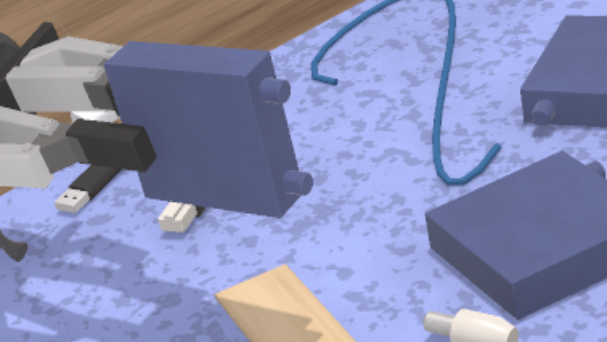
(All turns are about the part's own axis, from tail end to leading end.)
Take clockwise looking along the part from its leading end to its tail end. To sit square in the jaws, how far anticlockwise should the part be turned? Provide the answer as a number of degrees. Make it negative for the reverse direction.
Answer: 7.8

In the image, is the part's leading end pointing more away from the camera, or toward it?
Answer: Toward

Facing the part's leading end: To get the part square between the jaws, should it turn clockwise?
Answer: No

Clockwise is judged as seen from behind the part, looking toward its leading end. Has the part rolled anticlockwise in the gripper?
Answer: Yes

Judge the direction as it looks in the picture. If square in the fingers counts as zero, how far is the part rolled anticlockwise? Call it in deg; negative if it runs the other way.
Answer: -7.8
